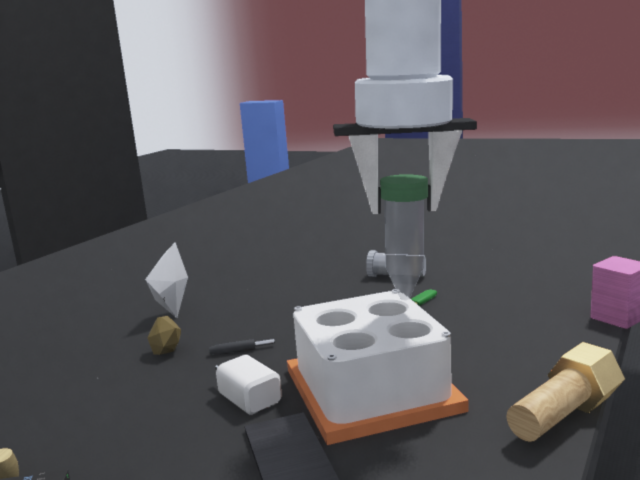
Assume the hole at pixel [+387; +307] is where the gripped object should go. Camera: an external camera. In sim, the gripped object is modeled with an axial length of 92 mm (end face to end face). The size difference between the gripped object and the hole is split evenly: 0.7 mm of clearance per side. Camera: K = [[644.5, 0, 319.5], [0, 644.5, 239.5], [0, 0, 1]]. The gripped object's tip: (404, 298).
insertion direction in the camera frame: [0.07, 0.96, 0.28]
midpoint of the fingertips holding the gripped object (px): (404, 211)
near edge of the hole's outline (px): (387, 315)
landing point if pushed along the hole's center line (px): (405, 311)
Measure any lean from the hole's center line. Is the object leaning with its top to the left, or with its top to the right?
Top to the right
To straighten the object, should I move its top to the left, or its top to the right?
Top to the left
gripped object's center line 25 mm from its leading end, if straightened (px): (403, 267)
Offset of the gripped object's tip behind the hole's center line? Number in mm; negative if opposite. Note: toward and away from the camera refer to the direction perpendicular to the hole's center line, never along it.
-9.0
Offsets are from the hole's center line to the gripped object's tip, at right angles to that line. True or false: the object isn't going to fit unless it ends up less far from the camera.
False
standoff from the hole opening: 10.7 mm
